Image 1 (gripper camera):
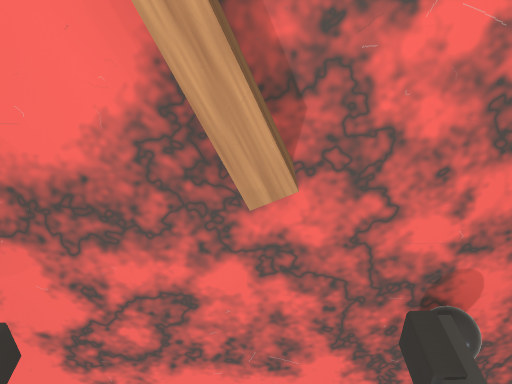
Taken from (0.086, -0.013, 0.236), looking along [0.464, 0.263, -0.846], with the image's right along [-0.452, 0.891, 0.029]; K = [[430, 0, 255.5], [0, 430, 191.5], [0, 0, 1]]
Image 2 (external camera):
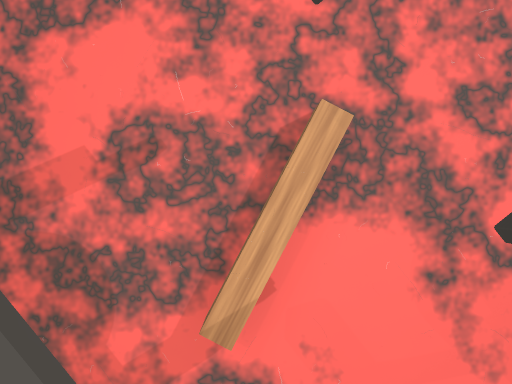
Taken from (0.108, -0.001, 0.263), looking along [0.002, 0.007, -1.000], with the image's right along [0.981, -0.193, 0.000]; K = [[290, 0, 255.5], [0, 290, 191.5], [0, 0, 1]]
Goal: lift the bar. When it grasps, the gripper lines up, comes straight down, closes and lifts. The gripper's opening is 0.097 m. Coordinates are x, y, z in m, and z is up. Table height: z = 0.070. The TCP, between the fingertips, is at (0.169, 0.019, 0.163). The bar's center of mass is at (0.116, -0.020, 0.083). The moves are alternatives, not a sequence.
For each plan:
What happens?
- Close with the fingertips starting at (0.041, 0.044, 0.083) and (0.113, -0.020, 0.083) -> A finger hits the bar on the way in.
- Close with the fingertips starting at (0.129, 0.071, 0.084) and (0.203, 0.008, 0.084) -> It's held firmly, and lifts cleanly.
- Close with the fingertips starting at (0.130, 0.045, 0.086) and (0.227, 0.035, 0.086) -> A finger catches its edge, and pushes it aside.
